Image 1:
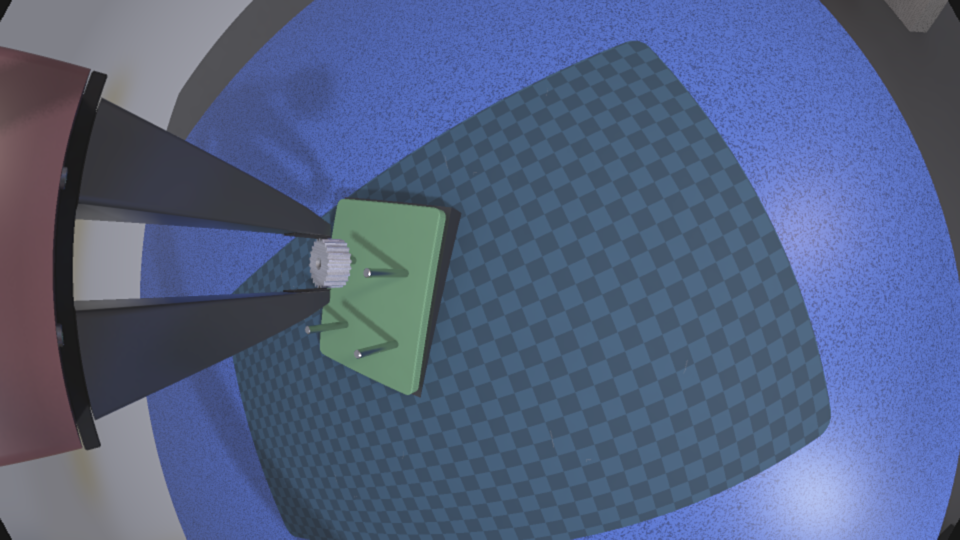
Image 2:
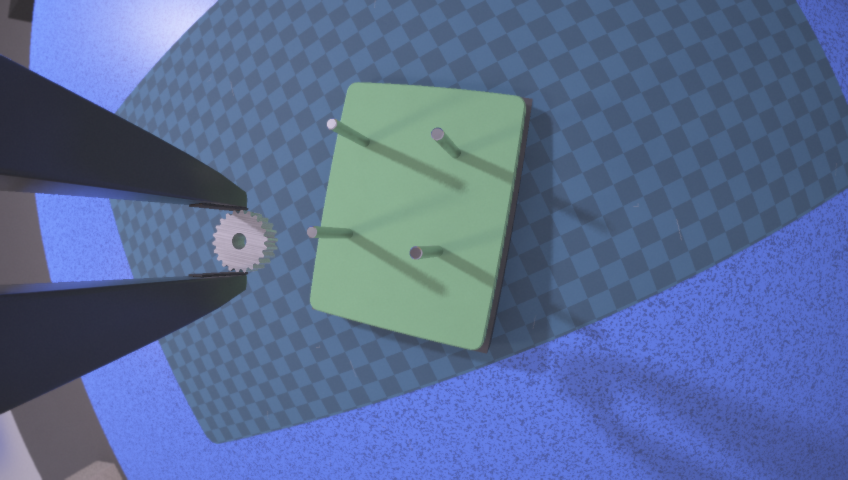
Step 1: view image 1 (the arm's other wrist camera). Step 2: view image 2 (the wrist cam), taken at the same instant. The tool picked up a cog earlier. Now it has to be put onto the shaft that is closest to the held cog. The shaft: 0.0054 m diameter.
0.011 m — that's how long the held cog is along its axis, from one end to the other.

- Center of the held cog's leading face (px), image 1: [340, 263]
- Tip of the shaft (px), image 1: [366, 272]
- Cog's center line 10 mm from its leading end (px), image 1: [321, 263]
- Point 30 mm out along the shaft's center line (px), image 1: [326, 272]
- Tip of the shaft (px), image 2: [311, 231]
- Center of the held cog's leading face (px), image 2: [251, 241]
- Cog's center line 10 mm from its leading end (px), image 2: [240, 241]
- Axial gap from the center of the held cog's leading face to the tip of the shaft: 29.7 mm
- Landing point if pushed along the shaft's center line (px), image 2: [292, 241]
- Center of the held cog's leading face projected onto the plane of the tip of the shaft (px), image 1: [379, 265]

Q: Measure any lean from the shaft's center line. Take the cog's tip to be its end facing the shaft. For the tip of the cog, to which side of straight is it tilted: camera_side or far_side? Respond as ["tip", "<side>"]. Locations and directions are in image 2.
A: ["tip", "far_side"]

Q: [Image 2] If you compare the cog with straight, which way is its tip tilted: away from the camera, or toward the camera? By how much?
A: Away from the camera, 15 degrees

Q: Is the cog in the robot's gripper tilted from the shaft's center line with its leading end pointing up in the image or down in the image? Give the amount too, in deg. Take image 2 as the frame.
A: 2 deg down

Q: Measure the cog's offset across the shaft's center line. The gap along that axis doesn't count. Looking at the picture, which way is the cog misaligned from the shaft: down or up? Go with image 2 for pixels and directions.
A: Down

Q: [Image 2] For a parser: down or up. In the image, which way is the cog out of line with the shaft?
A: down

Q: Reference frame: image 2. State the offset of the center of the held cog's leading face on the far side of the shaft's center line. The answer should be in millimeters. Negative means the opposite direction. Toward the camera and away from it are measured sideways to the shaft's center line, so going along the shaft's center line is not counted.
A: 9.9

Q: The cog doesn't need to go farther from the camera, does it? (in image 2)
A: No, it doesn't.

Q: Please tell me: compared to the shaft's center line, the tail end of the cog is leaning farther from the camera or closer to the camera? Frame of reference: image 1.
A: Farther

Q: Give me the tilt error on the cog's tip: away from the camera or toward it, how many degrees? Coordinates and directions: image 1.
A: Toward the camera, 15°

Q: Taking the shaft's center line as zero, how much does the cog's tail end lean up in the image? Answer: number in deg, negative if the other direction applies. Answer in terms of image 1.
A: -2
